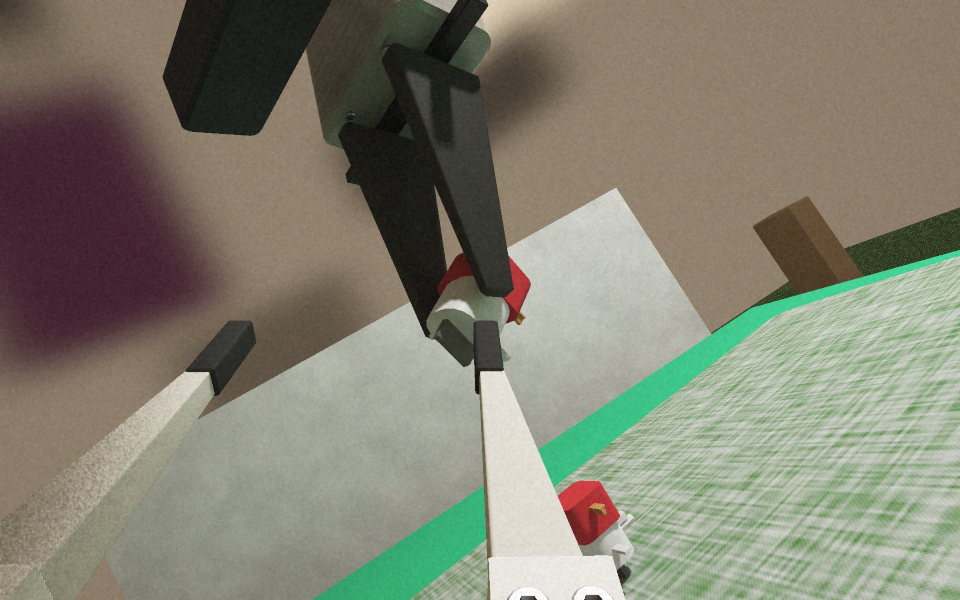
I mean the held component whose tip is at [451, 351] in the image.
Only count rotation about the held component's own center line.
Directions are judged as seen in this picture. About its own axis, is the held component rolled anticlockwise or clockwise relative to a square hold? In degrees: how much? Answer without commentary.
11° clockwise
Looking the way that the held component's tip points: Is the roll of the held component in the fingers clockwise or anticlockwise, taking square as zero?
anticlockwise
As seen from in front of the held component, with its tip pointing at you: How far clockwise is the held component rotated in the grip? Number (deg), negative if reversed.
+11
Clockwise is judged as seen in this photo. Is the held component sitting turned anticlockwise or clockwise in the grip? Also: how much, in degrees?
11° clockwise
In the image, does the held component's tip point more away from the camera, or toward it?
toward
